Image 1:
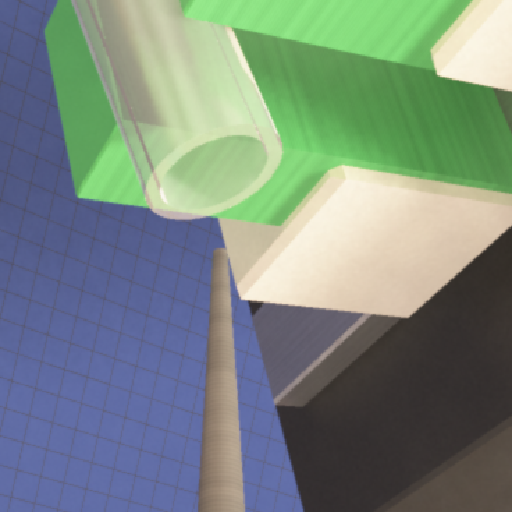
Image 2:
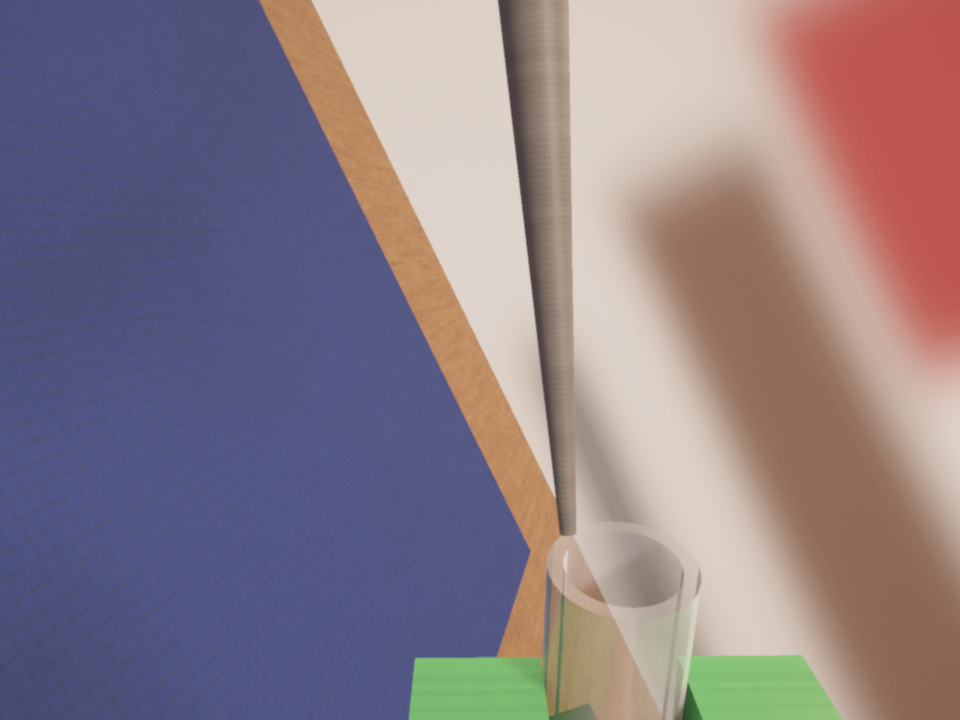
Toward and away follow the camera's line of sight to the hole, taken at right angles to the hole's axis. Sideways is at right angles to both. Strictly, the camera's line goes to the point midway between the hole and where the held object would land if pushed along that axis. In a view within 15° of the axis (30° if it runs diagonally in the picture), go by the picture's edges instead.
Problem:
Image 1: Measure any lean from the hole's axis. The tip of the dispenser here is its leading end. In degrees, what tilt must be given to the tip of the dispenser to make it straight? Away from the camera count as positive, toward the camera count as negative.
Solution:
-10°

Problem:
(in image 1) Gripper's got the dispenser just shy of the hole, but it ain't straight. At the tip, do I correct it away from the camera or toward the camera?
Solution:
Toward

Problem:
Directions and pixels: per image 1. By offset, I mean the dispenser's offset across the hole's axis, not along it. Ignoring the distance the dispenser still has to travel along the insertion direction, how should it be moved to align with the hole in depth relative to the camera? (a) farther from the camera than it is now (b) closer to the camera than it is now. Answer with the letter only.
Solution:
b

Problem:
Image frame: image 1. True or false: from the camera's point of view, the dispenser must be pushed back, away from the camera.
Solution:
False

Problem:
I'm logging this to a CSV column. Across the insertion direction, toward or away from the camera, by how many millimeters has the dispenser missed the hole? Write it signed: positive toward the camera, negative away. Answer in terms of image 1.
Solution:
-4.8

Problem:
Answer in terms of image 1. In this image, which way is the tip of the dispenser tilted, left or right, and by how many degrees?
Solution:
Right, 17 degrees

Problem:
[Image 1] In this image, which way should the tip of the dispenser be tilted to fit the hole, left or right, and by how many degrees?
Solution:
Left, 17 degrees

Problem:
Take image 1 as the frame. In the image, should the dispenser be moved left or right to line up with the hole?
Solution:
Right

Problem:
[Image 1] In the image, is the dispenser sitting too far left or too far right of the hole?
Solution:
Left

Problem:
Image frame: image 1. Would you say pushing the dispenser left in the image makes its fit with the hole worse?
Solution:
Yes
